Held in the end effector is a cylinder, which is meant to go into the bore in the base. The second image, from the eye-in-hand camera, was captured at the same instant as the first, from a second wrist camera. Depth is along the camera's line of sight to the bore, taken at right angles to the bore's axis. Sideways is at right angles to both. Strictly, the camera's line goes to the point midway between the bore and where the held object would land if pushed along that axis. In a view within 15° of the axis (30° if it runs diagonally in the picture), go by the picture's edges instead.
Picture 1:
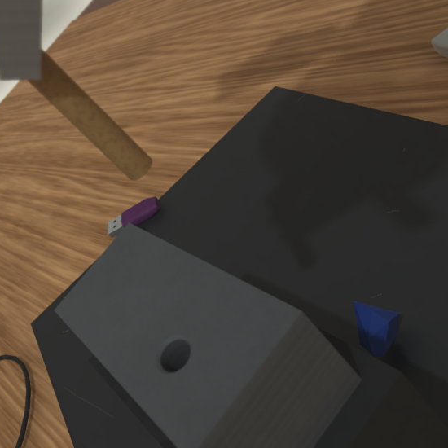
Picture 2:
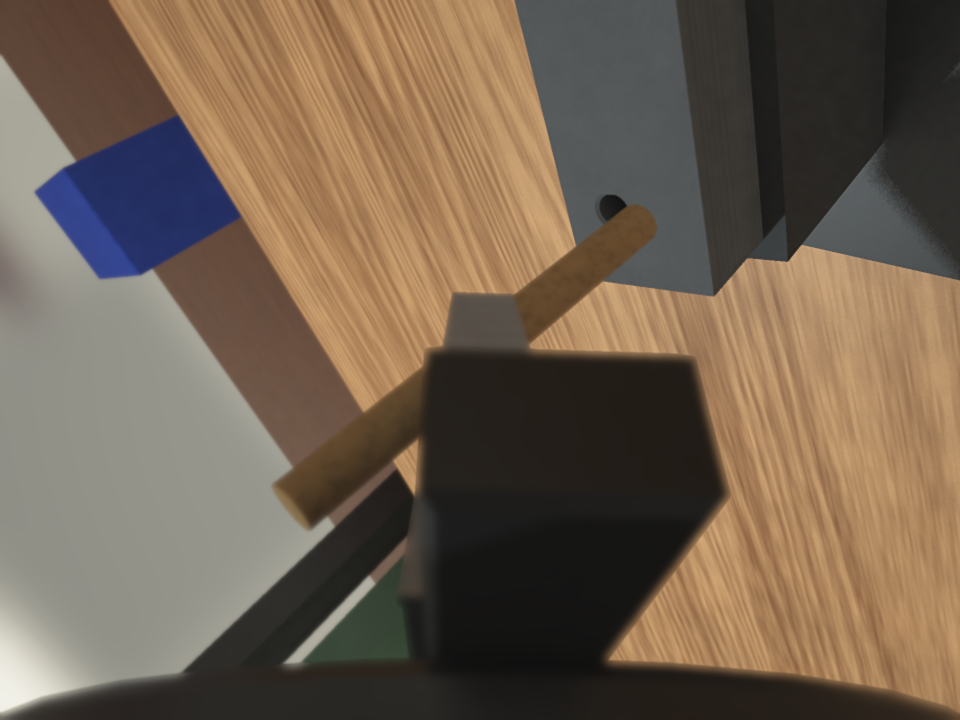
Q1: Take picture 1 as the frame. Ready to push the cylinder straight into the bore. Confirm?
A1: Not yet. Tilt the cylinder's tail end 3 degrees right, pivoting on its tip. Move the cylinder 24 mm left and 18 mm toward the camera. Then push it straight in.
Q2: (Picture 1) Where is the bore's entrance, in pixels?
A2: (173, 353)
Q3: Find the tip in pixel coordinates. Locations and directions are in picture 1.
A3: (140, 168)
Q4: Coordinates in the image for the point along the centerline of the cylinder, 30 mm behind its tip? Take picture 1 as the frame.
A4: (52, 82)
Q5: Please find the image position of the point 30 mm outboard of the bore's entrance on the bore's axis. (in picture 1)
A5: (88, 274)
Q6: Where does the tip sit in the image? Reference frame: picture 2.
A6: (638, 223)
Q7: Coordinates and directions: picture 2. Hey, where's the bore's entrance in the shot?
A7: (612, 211)
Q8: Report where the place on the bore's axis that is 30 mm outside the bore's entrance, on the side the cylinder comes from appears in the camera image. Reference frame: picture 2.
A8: (534, 279)
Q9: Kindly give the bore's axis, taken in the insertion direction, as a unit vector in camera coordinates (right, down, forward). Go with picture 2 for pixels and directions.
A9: [0.64, -0.58, 0.50]
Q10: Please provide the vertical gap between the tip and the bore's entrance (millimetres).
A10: 29 mm
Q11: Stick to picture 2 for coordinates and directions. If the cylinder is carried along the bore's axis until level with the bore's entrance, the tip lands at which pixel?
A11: (717, 150)
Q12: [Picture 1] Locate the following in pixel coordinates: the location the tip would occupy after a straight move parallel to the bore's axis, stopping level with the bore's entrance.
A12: (209, 243)
